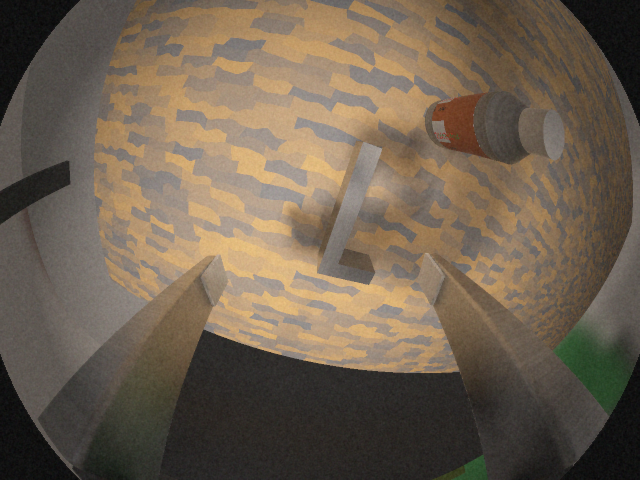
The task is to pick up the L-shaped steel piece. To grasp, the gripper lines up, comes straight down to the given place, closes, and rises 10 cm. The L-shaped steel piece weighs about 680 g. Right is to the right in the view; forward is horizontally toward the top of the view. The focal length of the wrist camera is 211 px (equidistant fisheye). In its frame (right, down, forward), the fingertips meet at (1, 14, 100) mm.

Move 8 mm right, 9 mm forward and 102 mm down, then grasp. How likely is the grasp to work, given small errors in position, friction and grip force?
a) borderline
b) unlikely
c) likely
c

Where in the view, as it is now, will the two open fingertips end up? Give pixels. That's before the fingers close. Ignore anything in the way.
(275, 195) and (385, 195)

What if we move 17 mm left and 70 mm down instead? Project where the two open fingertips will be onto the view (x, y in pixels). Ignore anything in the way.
(239, 217) and (364, 215)

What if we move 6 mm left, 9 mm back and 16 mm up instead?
(208, 300) and (417, 300)

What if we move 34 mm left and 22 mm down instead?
(192, 246) and (351, 246)

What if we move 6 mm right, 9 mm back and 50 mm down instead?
(260, 238) and (398, 237)
